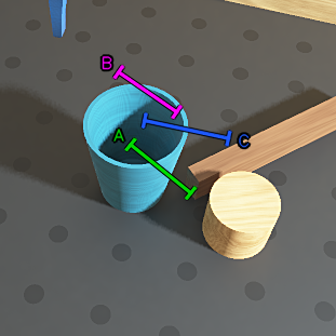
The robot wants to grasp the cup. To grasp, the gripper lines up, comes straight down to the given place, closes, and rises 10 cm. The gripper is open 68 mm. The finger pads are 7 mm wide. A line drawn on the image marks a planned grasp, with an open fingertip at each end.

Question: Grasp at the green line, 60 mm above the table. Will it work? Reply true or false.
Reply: true
